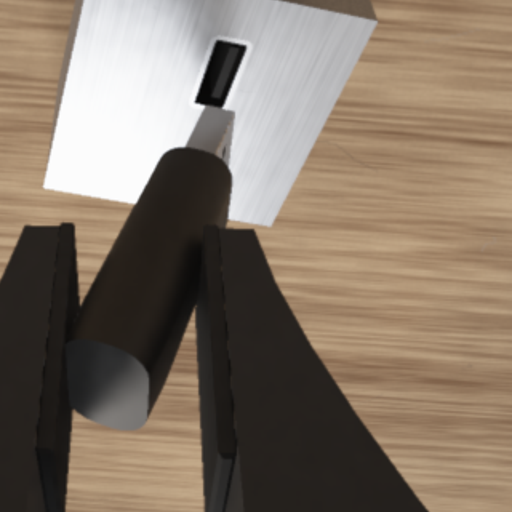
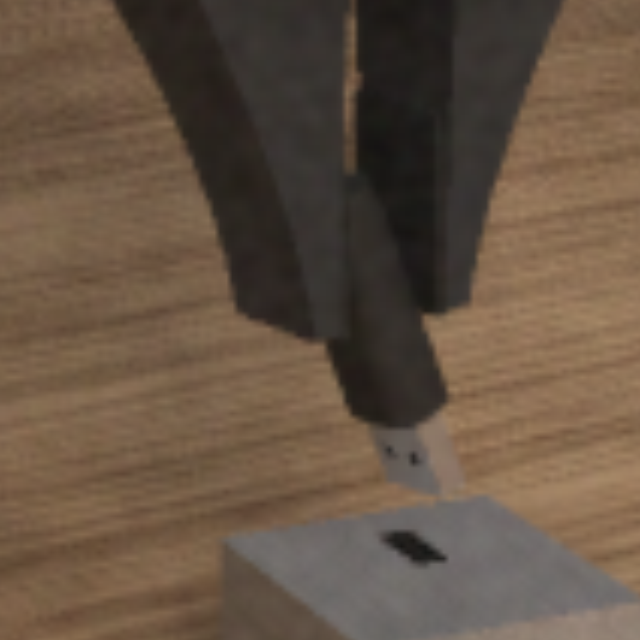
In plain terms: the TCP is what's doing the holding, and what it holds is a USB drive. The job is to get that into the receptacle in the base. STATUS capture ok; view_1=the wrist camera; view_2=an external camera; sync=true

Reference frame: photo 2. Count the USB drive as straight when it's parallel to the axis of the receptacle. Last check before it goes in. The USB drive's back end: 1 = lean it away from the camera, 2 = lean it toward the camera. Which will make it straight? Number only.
1

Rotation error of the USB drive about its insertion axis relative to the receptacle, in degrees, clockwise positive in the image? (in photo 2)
-13

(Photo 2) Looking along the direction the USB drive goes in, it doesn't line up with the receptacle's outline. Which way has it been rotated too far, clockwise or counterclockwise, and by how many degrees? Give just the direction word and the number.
counterclockwise 13

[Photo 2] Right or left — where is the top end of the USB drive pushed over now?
It is pushed over to the left.

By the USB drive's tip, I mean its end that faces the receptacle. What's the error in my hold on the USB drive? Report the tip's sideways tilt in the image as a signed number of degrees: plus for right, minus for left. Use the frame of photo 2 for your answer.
17°

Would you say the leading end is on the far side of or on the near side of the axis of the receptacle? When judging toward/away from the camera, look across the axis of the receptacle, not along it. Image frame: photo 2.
Near side

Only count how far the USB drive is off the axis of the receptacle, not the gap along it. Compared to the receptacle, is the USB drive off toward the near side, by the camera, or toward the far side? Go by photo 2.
Toward the near side, 4 mm.

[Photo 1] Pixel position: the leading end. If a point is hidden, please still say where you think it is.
(216, 141)

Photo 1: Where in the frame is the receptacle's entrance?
(219, 75)

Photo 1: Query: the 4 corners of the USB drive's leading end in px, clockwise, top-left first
(205, 104), (236, 110), (228, 176), (198, 170)

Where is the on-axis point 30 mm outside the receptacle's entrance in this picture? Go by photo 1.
(234, 220)

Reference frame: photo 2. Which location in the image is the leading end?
(426, 482)

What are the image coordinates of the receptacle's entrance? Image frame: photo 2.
(412, 547)

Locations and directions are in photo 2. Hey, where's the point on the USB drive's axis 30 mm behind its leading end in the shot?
(358, 291)

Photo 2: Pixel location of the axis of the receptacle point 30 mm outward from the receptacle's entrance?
(411, 338)

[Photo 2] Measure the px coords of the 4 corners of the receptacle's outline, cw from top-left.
(376, 535), (407, 530), (449, 559), (417, 565)

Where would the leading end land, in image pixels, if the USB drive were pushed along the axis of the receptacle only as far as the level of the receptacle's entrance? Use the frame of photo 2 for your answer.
(427, 556)

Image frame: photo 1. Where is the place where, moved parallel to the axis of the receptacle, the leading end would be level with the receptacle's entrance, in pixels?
(212, 96)

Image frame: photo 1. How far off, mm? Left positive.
1 mm

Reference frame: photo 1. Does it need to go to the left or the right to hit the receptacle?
right

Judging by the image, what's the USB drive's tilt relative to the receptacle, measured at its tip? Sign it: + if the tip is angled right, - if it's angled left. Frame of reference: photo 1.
17°

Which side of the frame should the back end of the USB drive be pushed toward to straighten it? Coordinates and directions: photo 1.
Right
